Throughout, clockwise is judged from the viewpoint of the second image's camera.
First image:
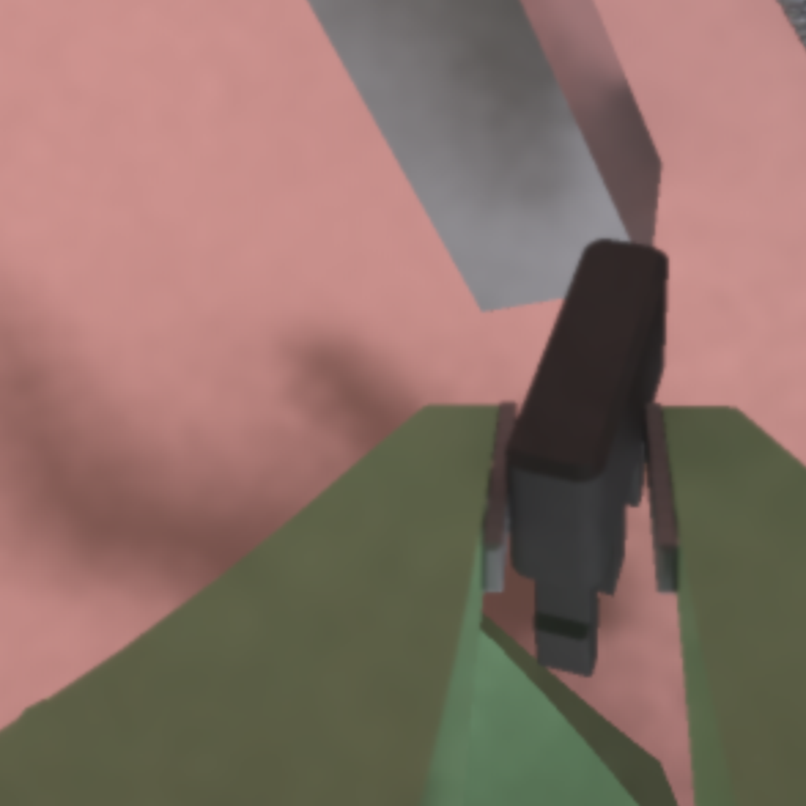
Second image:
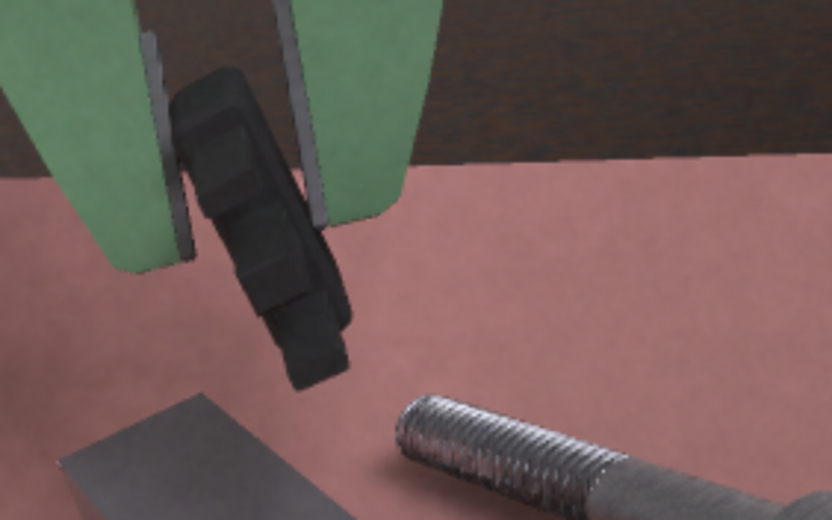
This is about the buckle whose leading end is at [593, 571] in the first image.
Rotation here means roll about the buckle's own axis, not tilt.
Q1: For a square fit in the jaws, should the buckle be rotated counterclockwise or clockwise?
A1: clockwise
